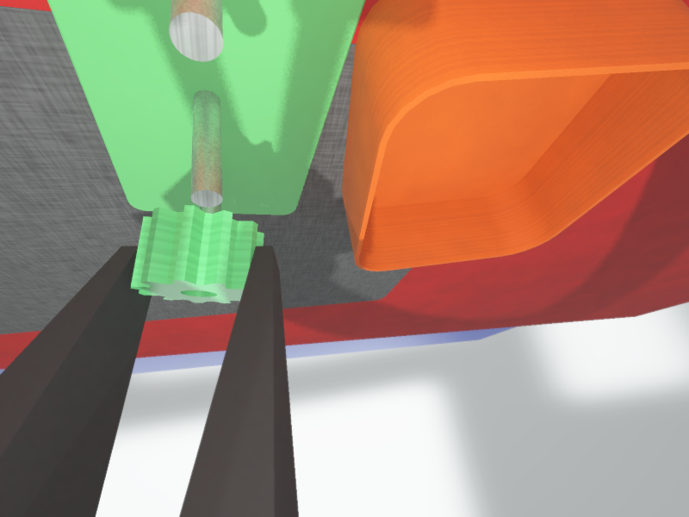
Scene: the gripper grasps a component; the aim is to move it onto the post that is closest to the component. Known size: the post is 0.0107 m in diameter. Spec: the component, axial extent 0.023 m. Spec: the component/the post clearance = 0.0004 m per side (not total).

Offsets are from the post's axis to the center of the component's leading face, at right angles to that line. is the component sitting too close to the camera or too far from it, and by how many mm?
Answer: too far from the camera, 1.9 mm

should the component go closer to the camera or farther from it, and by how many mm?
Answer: closer to the camera, 1.9 mm

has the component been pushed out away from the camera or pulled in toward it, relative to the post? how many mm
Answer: pushed out away from the camera, 1.9 mm

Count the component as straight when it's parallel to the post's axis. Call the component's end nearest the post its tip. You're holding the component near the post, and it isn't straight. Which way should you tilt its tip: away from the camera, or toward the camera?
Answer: away

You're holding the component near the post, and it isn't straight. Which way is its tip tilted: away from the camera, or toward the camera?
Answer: toward

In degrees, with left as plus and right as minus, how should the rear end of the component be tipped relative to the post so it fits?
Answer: -6°

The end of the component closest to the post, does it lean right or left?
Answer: It leans right.

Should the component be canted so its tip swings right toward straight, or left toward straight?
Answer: Left
